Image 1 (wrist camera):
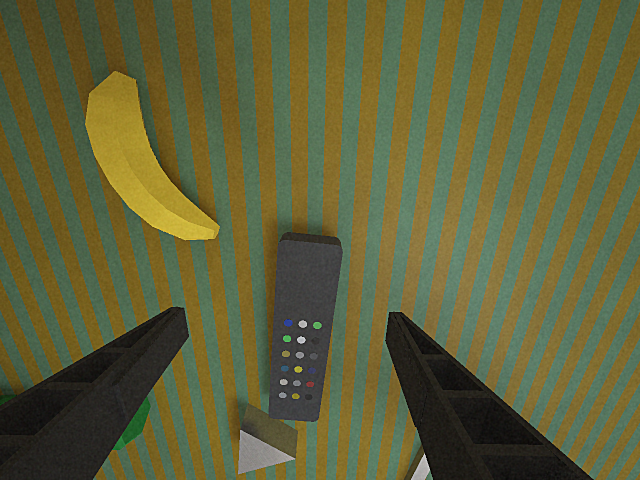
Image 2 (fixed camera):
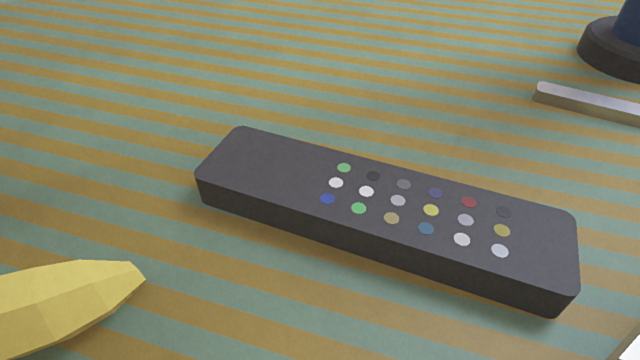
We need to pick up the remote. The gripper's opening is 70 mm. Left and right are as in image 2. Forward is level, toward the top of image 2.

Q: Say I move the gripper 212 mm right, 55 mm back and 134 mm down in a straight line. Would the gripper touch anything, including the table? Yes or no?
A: Yes
